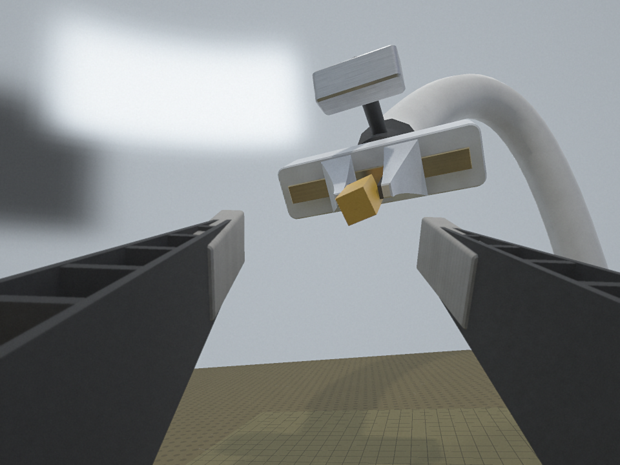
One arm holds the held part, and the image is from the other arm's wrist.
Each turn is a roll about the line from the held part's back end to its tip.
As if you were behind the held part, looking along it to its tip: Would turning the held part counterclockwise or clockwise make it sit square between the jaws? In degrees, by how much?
13° counterclockwise
